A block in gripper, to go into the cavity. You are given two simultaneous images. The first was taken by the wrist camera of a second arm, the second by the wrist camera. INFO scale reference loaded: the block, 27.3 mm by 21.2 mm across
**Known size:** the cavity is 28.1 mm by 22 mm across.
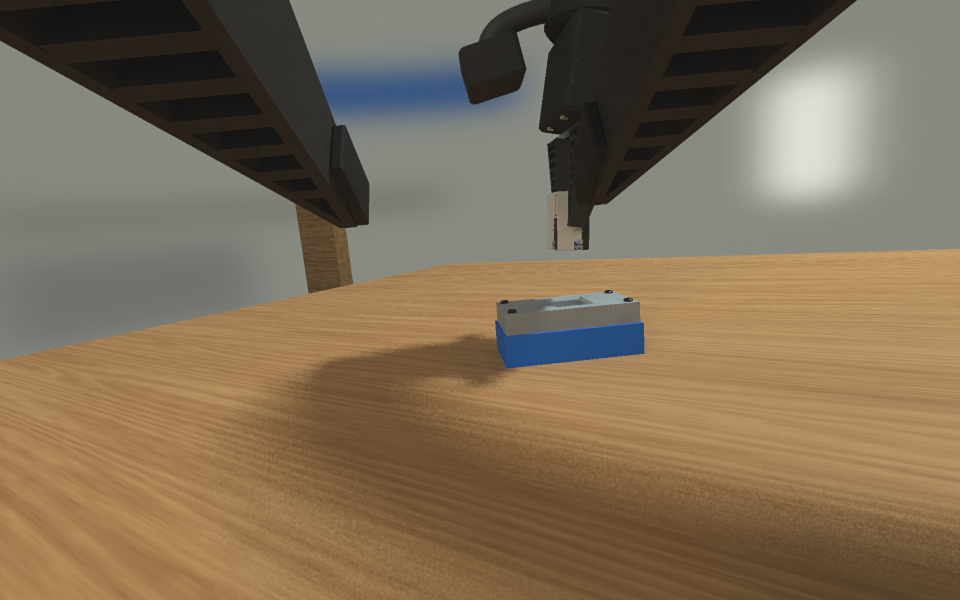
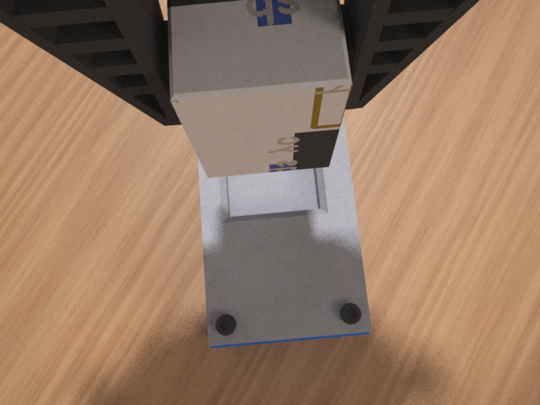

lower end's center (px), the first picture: x=567, y=249
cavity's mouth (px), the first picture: x=568, y=301
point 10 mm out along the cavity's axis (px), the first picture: x=568, y=287
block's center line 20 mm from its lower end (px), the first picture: x=567, y=219
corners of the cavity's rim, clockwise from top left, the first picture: x=548, y=299, x=578, y=296, x=590, y=303, x=558, y=306
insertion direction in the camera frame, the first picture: [0.08, 0.98, 0.17]
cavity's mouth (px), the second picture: x=271, y=176
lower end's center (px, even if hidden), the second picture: x=264, y=130
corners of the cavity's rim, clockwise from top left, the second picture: x=223, y=146, x=313, y=138, x=320, y=207, x=228, y=215
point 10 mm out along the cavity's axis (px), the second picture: x=270, y=167
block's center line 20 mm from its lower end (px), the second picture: x=260, y=86
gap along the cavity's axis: 35.9 mm
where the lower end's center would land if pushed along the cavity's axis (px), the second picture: x=268, y=173
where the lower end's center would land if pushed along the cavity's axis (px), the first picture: x=570, y=300
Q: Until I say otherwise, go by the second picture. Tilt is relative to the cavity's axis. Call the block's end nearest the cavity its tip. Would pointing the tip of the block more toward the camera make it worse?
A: Yes
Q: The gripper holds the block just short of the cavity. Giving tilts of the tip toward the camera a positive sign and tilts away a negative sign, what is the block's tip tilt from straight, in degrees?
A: +2.9°
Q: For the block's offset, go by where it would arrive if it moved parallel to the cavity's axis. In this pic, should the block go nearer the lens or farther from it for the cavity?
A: Nearer
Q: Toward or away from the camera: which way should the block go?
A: Toward the camera
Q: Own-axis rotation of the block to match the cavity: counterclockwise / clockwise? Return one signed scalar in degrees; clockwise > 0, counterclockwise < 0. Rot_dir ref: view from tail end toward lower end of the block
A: 0.0
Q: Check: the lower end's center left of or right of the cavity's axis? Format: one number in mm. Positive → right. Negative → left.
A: -0.7
